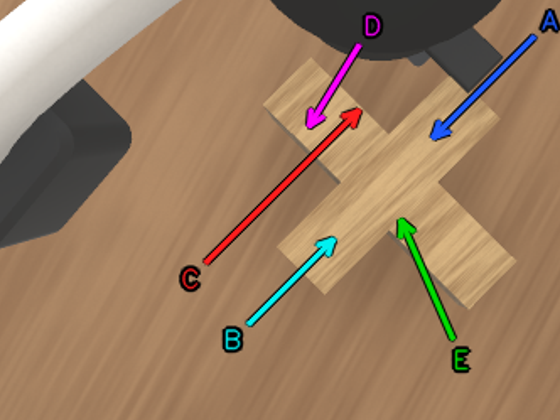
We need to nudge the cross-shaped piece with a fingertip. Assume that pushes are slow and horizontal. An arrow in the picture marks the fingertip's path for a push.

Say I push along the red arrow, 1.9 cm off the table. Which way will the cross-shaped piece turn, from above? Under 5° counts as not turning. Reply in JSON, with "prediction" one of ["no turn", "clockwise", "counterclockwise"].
{"prediction": "clockwise"}
